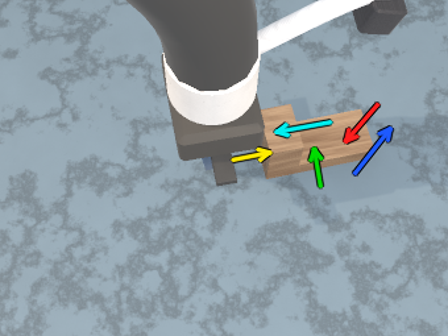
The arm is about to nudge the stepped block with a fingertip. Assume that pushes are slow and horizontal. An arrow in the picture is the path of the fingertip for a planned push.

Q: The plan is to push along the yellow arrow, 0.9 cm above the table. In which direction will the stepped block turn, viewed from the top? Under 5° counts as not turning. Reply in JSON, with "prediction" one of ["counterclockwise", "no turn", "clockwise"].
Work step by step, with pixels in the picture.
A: The push goes from (233, 159) to (269, 152).
In the picture, it goes mostly right.
The center of mass is at (301, 141). Projected to the push's height, it's at (299, 146).
The push's line passes through the center of mass.
Pushing right, through the center of mass, slides it with almost no turn.
Answer: {"prediction": "no turn"}
